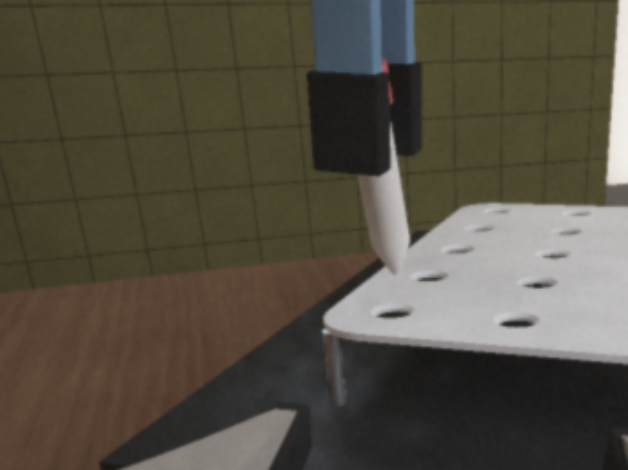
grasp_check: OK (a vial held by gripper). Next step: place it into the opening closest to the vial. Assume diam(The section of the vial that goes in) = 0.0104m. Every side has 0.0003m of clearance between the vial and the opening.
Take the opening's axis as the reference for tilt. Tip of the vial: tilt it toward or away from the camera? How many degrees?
Toward, 16°
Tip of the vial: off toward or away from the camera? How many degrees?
Away, 16°
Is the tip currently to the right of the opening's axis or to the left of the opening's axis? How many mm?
Right, 1.5 mm
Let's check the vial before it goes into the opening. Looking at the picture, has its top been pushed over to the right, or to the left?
Left
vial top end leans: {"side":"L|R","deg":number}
{"side":"L","deg":6}
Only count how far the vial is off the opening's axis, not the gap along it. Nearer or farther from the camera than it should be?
nearer
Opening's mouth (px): (392,310)
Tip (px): (396,272)
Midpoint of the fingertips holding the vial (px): (370,160)
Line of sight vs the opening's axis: 71°
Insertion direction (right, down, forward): [0.03, 0.91, 0.41]
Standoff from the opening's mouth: 14.1 mm
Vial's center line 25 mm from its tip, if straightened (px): (391,180)
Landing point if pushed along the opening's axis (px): (398,319)
